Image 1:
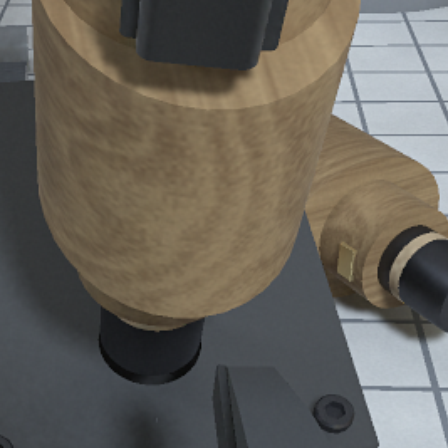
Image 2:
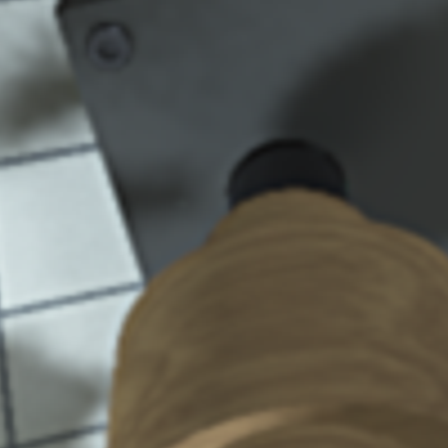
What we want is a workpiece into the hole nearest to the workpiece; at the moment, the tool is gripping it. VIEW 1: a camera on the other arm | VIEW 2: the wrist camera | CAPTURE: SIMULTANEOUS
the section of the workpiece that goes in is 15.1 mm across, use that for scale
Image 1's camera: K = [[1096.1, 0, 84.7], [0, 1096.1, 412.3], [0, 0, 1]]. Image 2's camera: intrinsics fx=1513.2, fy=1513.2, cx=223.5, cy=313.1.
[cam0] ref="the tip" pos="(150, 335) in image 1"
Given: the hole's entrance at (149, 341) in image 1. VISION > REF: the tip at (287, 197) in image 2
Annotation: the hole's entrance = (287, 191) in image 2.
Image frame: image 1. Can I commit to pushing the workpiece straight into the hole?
Yes. It's lined up and straight, so push it straight in.
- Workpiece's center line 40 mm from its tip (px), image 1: (172, 144)
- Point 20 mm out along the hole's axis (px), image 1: (159, 258)
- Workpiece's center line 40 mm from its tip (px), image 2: (299, 381)
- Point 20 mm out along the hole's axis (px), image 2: (293, 273)
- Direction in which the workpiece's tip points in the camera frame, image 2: [0.00, -0.55, 0.83]
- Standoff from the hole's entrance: 1.6 mm
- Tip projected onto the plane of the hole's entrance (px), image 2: (287, 191)
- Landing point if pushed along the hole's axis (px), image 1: (149, 341)
